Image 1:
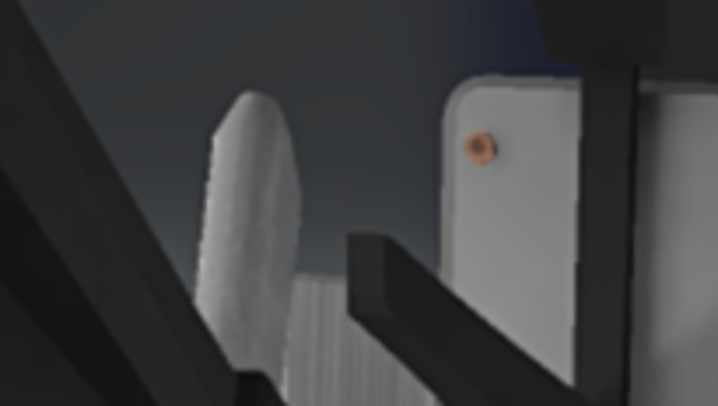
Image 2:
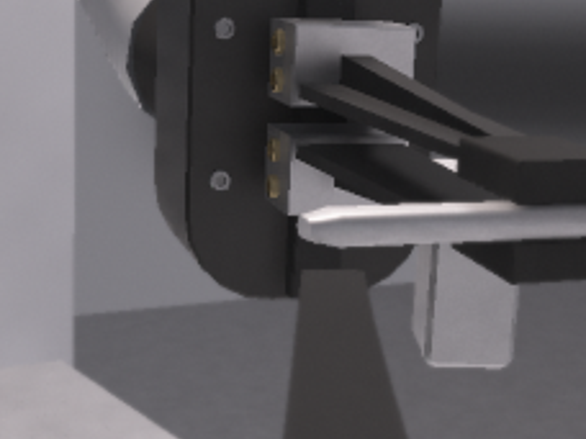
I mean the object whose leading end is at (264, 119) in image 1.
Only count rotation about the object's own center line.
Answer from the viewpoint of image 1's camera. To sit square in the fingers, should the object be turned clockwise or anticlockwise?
anticlockwise
